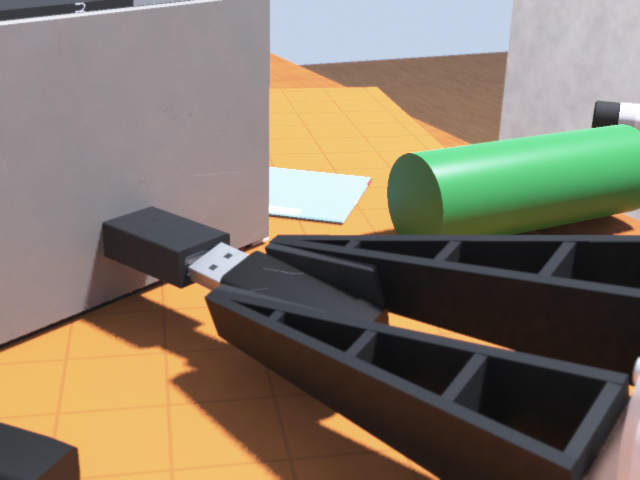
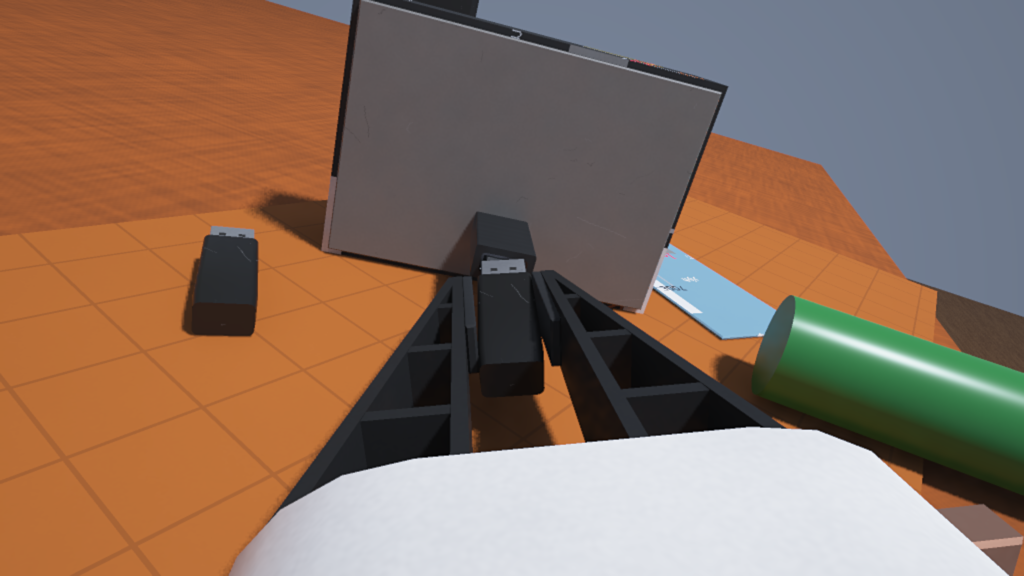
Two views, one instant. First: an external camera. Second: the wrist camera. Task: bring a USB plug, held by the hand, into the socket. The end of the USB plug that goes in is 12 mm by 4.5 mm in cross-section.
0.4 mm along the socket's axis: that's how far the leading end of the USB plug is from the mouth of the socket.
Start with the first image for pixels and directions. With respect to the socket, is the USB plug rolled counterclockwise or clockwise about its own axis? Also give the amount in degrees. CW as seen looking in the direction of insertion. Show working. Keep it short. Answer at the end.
Across its tip, its midline runs from [188, 274] to [222, 248]
Matched to the socket, that would run from [188, 268] to [222, 254]
So it's rolled about 16° counterclockwise
Answer: counterclockwise, 16 degrees

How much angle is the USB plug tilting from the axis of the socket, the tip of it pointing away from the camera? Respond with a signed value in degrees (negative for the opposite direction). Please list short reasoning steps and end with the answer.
If it were straight, the USB plug would be seen about 48° from end-on
It's seen about 51° from end-on
Its rear end leans 51 - 48 = 3° away from the camera, so its tip points towards the camera
Answer: -3

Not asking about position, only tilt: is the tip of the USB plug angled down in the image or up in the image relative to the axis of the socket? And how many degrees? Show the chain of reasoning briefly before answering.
Tip at [205, 261]
20 mm back along its center line: [265, 289]
If it were straight, that would be at [264, 283]
The difference has a component of 4.6 px down in the image
At about 4.22 px/mm, that's 4.6 / 4.22 = 1.1 mm
Its rear end leans asin(1.1 / 20) = 3° that way, so its tip points up in the image
Answer: up, 3 degrees
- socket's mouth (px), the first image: [205, 260]
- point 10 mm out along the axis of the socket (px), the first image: [233, 271]
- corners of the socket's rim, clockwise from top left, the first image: [186, 259], [222, 245], [222, 262], [187, 276]
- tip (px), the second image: [502, 266]
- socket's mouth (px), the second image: [503, 266]
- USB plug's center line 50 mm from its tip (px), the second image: [512, 375]
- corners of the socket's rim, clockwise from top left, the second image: [484, 254], [525, 263], [521, 277], [480, 269]
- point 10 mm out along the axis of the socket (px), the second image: [504, 280]
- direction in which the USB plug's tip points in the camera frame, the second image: [-0.05, -0.48, 0.87]
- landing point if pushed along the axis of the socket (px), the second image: [502, 266]
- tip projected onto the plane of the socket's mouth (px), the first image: [204, 260]
